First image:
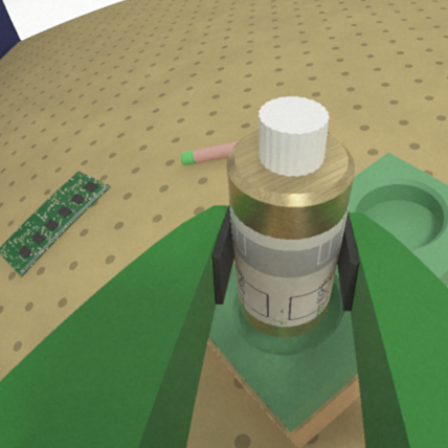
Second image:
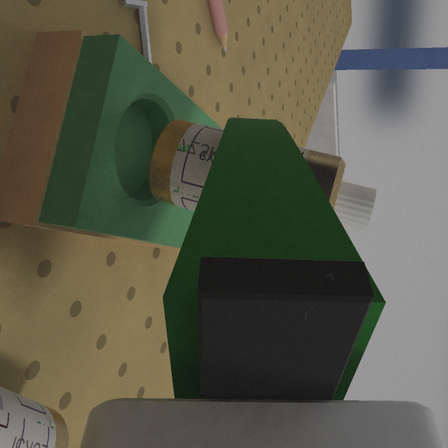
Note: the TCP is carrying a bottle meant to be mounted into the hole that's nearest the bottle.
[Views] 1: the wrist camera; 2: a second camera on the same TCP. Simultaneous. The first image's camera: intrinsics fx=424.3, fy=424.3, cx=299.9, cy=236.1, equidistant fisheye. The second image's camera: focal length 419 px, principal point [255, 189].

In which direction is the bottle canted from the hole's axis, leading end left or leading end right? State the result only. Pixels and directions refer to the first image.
left
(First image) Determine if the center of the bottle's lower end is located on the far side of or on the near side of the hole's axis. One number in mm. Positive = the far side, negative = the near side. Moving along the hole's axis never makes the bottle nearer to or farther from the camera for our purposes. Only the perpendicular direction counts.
-4.9
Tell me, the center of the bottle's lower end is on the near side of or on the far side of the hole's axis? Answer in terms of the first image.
near side
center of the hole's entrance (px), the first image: [288, 302]
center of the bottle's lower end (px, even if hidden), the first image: [283, 301]
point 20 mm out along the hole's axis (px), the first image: [278, 272]
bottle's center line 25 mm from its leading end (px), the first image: [285, 258]
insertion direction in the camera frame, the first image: [0.15, 0.65, 0.75]
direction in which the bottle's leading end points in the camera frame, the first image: [-0.06, 0.66, 0.75]
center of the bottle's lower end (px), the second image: [166, 159]
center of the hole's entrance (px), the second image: [151, 150]
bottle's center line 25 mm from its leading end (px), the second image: [227, 175]
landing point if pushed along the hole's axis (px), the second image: [144, 157]
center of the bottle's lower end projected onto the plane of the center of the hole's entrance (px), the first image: [288, 314]
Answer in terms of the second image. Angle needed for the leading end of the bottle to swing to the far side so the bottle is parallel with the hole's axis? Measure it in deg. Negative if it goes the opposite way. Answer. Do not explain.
7
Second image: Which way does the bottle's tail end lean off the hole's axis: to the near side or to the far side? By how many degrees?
7° to the far side
